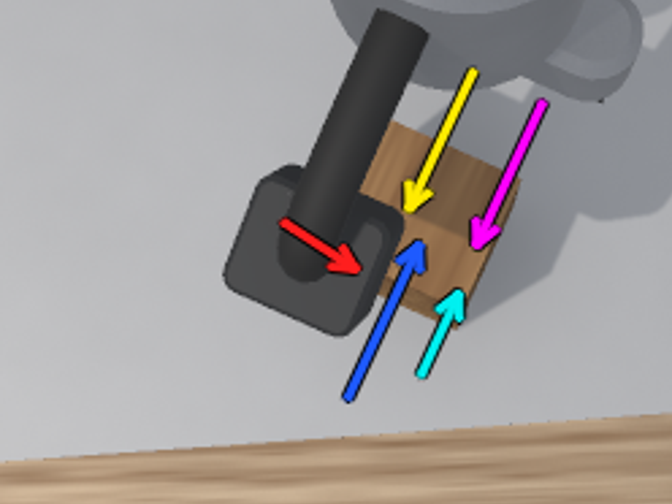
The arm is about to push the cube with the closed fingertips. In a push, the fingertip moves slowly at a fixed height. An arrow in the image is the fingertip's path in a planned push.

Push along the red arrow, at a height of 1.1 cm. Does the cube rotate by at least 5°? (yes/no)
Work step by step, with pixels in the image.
The push goes from (284, 222) to (355, 268).
In the image, it goes mostly right.
The center of mass is at (423, 227). Projected to the push's height, it's at (423, 233).
The push's line passes below the center of mass.
Pushing right, below the center of mass, turns it counterclockwise.
Answer: yes
